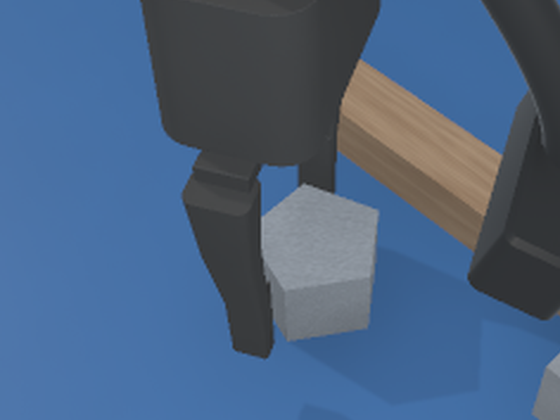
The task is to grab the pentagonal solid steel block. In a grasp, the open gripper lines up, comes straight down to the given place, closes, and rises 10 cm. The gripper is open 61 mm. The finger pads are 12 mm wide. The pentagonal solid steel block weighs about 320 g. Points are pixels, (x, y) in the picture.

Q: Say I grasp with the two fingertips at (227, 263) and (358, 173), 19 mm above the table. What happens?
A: It's held firmly, and lifts cleanly.
